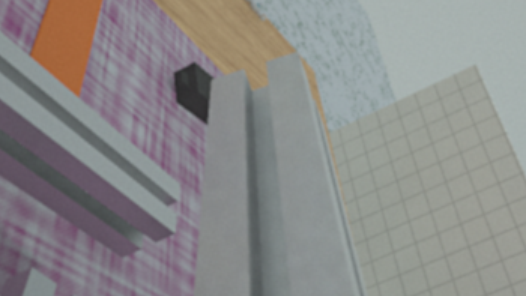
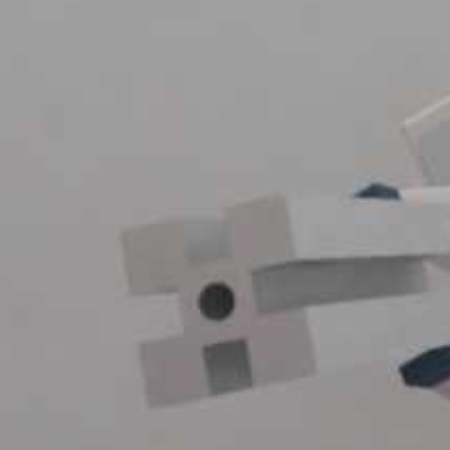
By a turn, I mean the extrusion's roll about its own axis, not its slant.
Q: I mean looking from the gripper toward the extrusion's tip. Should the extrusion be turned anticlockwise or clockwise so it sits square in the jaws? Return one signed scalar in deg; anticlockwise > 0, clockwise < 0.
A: -15
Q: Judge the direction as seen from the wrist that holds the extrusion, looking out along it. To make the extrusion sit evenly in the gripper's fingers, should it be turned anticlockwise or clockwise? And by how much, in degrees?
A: Clockwise, 15 deg
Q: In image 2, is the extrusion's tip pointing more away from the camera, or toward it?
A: Toward
